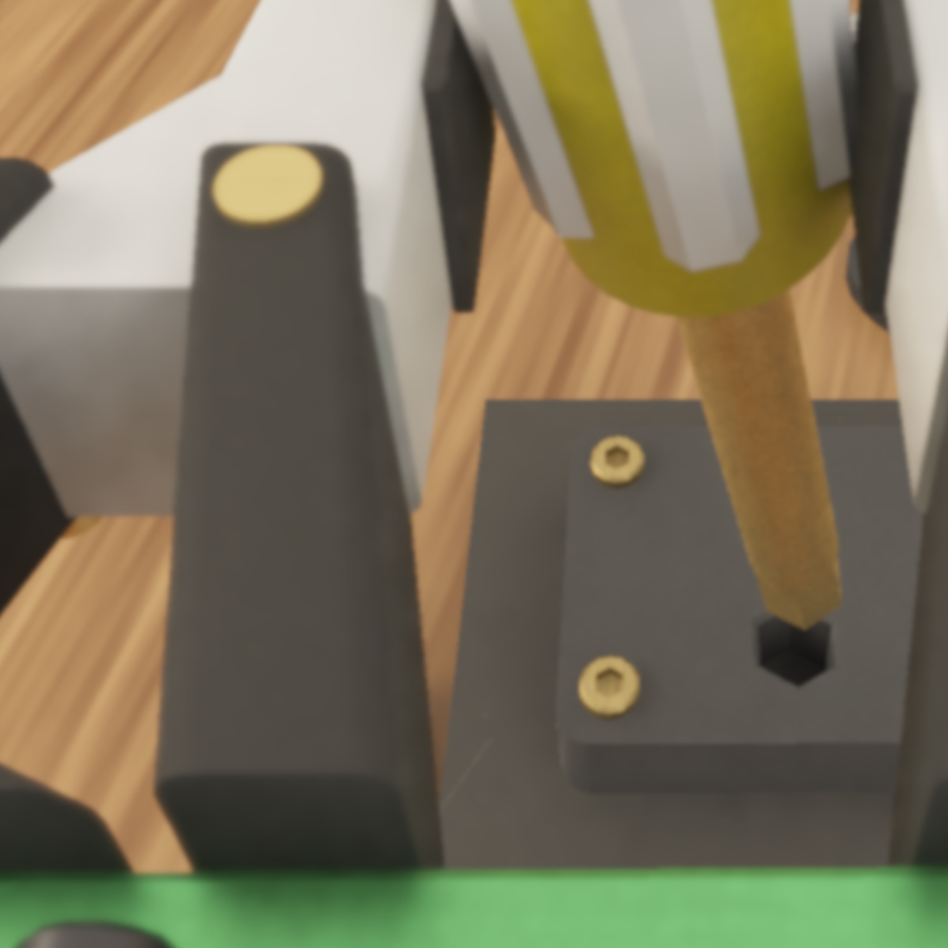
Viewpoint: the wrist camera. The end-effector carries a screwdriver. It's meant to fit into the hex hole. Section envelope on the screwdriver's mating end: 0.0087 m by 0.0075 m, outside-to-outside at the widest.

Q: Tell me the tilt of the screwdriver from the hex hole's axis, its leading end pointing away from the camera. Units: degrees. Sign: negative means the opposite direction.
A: +9
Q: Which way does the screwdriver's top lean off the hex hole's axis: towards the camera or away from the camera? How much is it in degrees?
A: 9° towards
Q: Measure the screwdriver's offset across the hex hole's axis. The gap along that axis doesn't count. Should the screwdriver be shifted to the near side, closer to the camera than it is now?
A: No
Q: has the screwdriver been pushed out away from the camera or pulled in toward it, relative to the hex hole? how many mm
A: pulled in toward the camera, 1.7 mm
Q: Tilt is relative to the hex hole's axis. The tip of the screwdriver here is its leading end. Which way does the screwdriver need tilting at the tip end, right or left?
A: Left
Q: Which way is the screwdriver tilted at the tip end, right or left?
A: Right
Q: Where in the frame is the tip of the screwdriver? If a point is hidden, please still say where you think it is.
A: (803, 588)
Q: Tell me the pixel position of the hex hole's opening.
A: (796, 642)
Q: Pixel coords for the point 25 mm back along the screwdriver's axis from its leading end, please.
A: (775, 476)
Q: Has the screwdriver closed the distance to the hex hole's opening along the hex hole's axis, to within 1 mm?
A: No
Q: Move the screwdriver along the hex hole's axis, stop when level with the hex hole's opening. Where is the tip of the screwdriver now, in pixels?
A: (795, 658)
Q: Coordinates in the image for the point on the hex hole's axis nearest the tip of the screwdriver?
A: (804, 572)
